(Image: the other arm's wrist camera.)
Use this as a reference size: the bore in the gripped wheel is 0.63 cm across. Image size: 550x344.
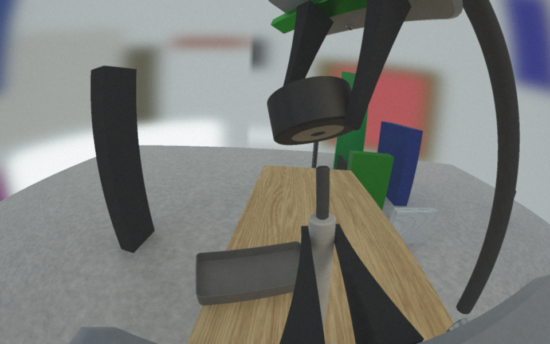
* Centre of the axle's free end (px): (322,166)
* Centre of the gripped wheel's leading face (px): (317,133)
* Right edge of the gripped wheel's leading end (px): (360,125)
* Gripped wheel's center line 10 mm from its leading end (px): (312,110)
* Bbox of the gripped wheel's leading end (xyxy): [274, 118, 361, 145]
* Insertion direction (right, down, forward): [0.07, 0.96, 0.27]
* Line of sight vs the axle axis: 75°
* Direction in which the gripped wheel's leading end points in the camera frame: [0.18, 0.98, -0.08]
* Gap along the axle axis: 12.7 mm
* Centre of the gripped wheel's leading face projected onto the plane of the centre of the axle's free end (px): (318,164)
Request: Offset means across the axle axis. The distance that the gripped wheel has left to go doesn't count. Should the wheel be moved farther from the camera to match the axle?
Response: No
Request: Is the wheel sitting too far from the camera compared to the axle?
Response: Yes
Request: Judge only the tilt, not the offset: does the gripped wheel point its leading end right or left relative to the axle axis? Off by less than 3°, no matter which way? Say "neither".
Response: Right
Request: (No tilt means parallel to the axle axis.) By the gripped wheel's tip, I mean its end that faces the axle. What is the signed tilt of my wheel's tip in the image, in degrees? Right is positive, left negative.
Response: 11°
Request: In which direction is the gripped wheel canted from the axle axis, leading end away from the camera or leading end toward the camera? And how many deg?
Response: Toward, 19°
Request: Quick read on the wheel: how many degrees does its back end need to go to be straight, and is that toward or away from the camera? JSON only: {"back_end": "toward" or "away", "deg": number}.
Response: {"back_end": "toward", "deg": 19}
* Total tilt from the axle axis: 22°
